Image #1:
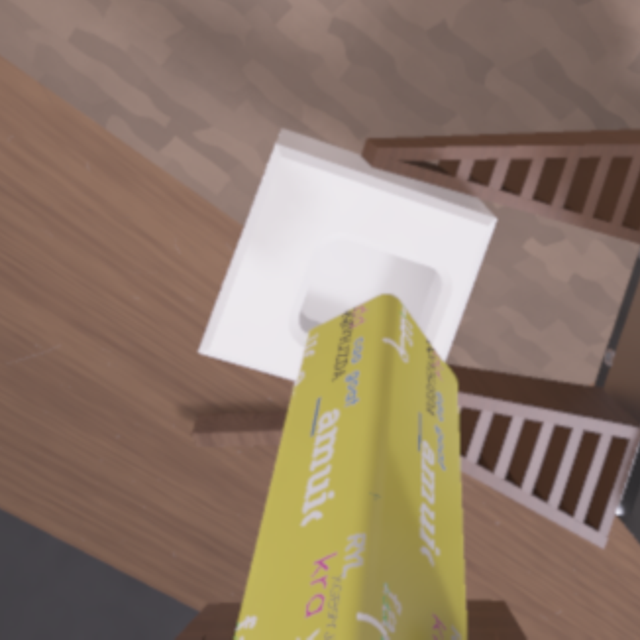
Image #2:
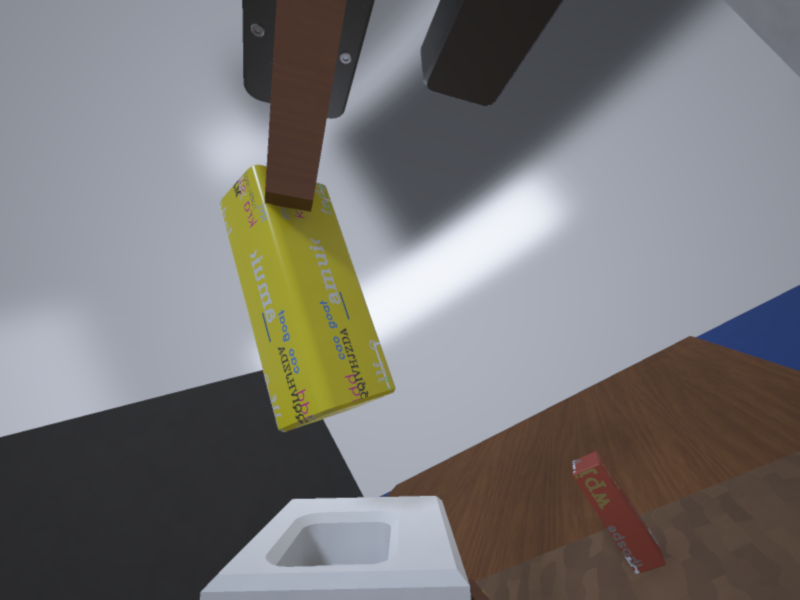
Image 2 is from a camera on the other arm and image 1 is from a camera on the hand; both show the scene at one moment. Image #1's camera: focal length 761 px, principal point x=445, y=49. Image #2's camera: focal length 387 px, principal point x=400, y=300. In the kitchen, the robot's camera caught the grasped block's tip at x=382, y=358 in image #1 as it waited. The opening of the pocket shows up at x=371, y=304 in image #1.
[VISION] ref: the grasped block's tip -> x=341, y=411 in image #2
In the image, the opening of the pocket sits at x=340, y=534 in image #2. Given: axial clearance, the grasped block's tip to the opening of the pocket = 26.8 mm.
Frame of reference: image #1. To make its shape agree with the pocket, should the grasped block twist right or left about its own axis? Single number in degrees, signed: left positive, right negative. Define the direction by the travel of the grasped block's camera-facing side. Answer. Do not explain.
38

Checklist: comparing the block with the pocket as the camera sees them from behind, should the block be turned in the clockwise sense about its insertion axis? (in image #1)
No

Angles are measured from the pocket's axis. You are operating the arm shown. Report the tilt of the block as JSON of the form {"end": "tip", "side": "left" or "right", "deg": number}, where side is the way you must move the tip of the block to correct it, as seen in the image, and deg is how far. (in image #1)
{"end": "tip", "side": "left", "deg": 11}

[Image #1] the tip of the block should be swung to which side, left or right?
left

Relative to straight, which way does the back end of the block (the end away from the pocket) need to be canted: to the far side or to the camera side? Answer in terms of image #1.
Camera side

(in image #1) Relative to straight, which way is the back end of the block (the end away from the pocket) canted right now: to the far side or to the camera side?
Far side

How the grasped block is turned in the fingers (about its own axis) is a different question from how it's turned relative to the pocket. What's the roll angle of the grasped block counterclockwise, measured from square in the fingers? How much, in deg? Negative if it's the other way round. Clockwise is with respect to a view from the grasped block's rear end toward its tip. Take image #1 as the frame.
30
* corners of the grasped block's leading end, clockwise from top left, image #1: x=306, y=333, x=390, y=290, x=456, y=383, x=375, y=421
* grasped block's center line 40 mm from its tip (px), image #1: x=363, y=569
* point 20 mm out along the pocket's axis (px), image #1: x=379, y=343
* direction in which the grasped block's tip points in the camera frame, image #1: [-0.01, -0.32, 0.95]
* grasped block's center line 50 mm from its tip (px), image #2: x=286, y=232
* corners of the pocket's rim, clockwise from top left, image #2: x=306, y=515, x=391, y=513, x=386, y=559, x=269, y=562
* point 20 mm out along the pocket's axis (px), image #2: x=340, y=440
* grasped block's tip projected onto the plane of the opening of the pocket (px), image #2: x=340, y=534
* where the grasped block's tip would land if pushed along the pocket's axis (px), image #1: x=372, y=304

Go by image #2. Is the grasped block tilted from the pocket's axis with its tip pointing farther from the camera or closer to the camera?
closer

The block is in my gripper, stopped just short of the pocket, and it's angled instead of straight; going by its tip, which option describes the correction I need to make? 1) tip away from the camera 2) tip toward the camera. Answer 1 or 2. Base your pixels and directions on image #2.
1
